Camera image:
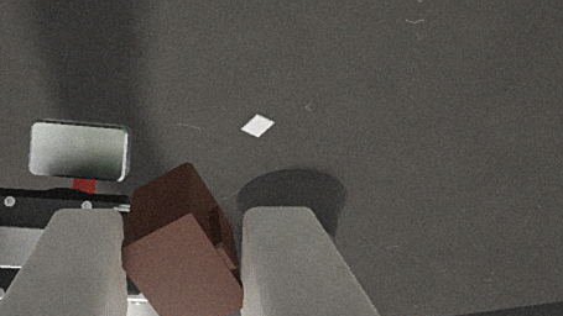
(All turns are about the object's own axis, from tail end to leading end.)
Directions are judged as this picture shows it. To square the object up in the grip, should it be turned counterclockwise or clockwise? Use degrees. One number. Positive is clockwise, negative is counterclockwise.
+30
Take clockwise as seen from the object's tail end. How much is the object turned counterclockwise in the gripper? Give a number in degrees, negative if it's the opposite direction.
+30
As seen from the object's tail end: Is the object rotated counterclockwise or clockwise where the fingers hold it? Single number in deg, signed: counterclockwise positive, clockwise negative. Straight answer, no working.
+30
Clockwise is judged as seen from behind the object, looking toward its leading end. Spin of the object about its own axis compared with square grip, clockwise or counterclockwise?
counterclockwise
